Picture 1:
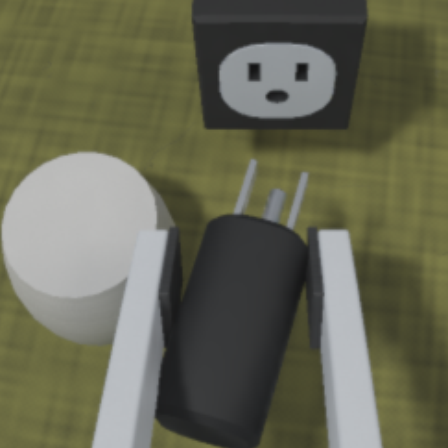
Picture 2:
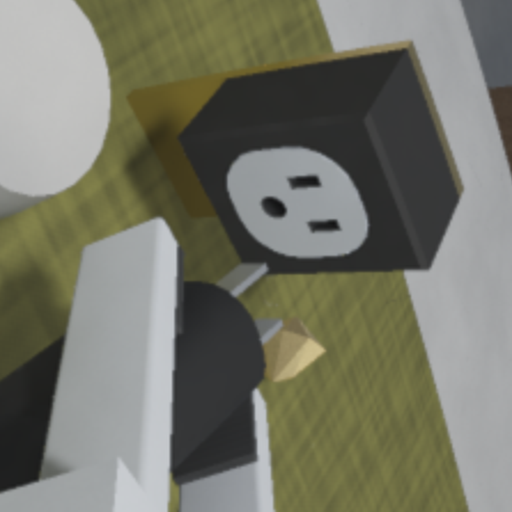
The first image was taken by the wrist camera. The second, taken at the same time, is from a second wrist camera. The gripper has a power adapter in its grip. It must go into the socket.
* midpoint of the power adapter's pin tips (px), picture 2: (242, 294)
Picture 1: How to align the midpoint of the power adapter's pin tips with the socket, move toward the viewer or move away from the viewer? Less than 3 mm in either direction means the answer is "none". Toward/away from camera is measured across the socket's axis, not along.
none
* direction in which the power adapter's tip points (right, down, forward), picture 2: [0.55, -0.42, 0.72]
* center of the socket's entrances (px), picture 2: (295, 205)
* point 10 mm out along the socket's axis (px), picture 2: (278, 232)
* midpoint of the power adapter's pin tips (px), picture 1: (279, 181)
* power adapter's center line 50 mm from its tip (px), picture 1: (221, 371)
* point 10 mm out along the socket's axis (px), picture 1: (278, 114)
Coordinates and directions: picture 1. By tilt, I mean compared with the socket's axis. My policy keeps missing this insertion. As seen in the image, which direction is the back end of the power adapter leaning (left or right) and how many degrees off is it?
Left, 16 degrees
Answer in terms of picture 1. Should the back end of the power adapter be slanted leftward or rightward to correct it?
It should be slanted rightward.
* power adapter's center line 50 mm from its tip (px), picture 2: (90, 421)
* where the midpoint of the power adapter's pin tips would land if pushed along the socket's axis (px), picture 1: (277, 81)
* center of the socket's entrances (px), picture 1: (277, 83)
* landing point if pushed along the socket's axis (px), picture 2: (298, 205)
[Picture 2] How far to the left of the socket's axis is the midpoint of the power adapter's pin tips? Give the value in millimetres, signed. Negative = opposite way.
-0.6
